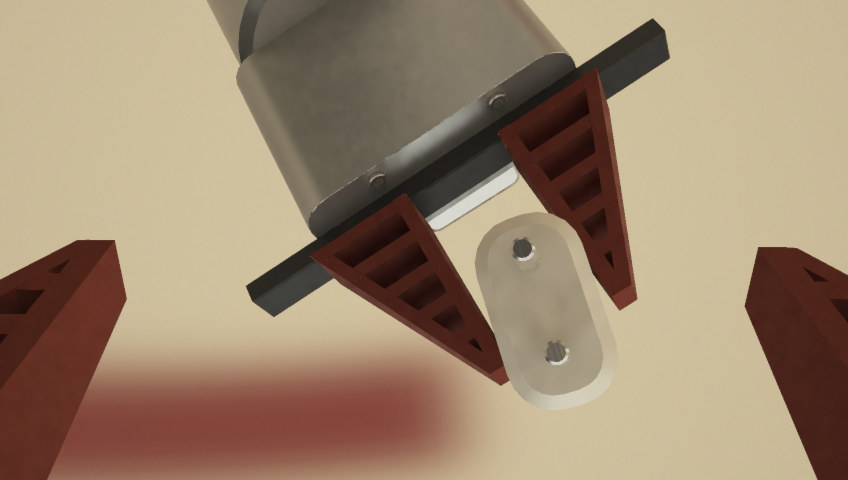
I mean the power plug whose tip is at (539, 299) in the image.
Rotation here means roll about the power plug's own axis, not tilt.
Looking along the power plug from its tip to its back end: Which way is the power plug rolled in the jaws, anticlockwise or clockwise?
Clockwise

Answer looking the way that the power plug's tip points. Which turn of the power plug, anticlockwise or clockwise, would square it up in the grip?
Clockwise
